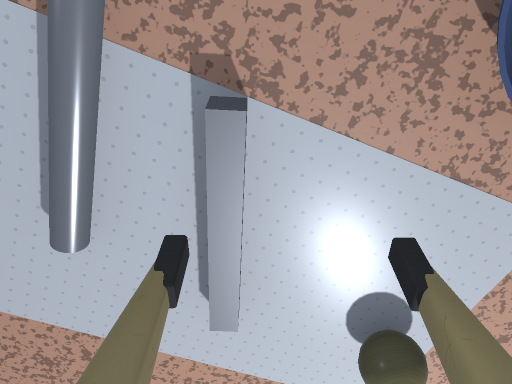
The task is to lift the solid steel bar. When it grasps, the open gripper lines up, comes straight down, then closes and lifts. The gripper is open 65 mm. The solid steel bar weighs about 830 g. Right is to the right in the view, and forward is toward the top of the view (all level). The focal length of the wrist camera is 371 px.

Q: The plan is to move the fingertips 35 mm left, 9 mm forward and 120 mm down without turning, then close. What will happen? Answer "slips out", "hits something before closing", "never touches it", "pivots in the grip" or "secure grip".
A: pivots in the grip
